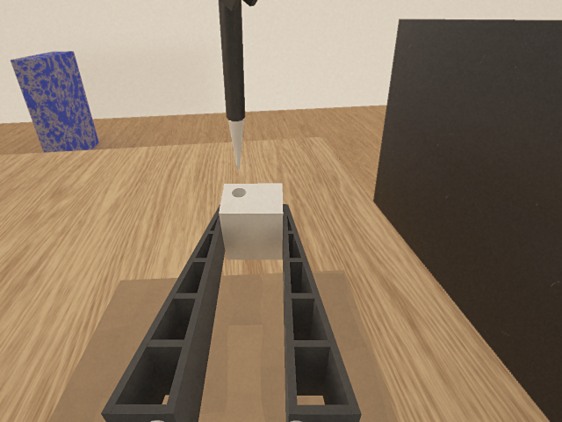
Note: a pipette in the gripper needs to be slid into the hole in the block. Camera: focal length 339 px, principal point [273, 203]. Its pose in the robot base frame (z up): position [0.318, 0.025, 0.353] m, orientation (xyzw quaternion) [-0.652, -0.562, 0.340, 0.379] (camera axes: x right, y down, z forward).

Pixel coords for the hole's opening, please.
[238, 192]
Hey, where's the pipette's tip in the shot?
[238, 168]
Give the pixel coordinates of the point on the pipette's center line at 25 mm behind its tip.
[235, 119]
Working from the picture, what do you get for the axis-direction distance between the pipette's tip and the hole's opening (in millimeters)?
16.2 mm
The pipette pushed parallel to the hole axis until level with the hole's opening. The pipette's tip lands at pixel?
[240, 193]
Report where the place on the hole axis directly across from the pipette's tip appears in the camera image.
[236, 167]
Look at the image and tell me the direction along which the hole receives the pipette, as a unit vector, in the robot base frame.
[-0.25, 0.02, -0.97]
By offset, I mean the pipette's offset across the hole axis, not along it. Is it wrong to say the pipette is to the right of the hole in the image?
No
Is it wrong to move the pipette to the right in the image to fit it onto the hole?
Yes
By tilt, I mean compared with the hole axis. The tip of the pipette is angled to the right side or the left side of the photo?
It is angled to the left side.
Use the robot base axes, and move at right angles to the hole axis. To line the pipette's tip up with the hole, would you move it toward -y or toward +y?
-y
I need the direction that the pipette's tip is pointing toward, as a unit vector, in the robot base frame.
[-0.16, -0.02, -0.99]
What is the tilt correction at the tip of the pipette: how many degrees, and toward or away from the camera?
5.3° away from the camera
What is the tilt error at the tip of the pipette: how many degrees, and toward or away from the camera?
5.3° toward the camera
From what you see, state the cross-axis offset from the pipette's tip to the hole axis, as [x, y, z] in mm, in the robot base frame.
[-1.0, -1.0, 0.2]
